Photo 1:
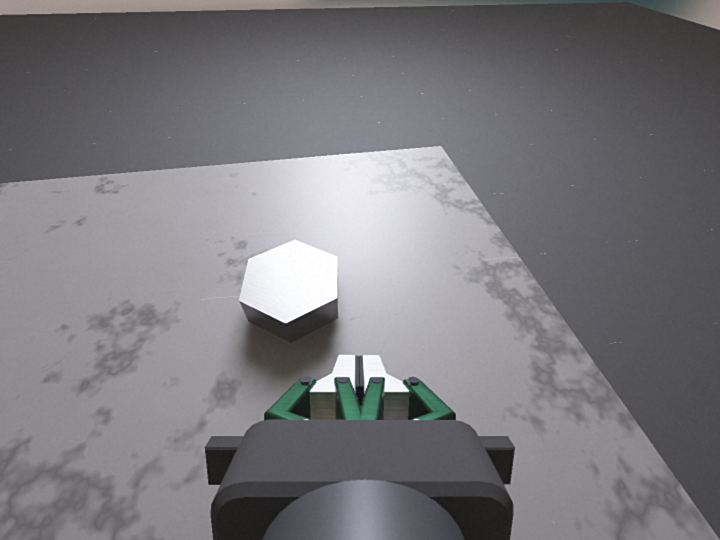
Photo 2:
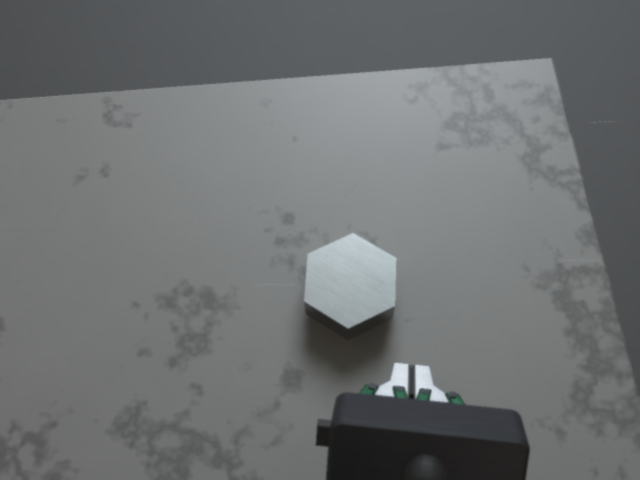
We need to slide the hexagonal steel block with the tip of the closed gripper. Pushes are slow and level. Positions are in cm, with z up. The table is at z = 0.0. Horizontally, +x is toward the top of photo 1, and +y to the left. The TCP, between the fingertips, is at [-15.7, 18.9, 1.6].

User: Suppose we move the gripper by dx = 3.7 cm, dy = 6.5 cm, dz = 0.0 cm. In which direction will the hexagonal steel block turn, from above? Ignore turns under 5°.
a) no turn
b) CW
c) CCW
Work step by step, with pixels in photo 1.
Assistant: The push goes from [358, 370] to [244, 306].
In photo 1, it goes mostly left.
The center of mass is at [293, 288]. Projected to the push's height, it's at [292, 283].
The push's line passes below the center of mass.
Pushing left, below the center of mass, turns it clockwise.
Answer: b
